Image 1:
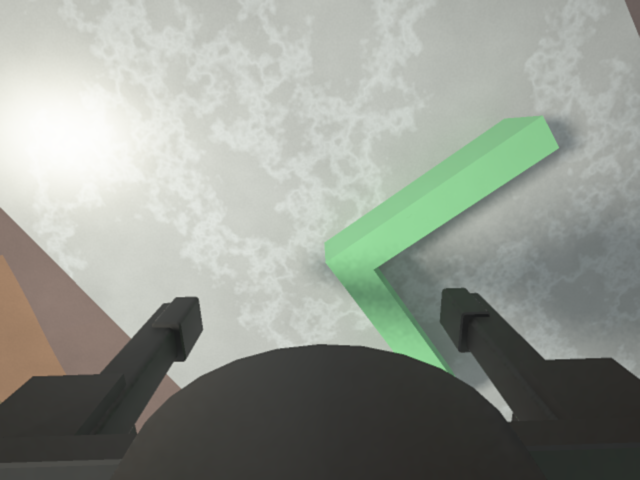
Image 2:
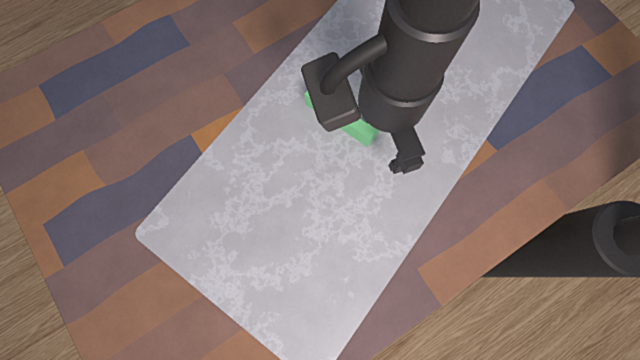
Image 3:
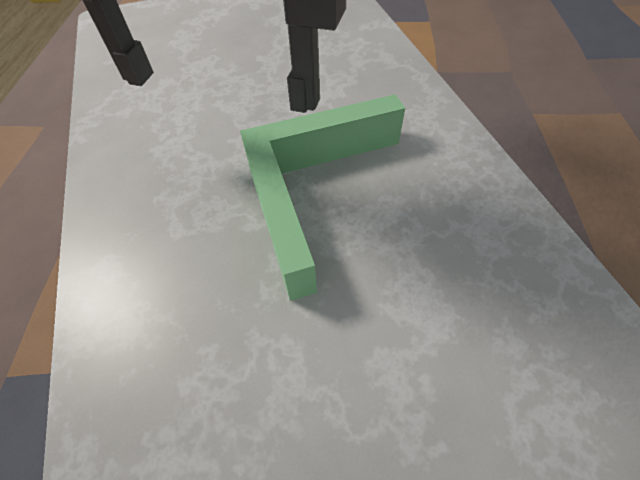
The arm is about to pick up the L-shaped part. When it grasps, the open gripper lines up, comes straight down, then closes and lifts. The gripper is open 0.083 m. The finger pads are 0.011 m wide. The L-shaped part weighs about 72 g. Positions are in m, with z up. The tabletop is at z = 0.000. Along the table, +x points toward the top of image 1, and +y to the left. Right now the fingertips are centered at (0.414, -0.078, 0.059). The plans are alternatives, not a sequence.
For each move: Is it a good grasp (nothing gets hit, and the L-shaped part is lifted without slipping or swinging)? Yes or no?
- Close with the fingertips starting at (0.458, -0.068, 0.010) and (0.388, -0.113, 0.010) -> No
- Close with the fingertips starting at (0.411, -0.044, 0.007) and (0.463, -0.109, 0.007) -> No
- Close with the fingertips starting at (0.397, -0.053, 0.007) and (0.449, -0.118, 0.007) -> No
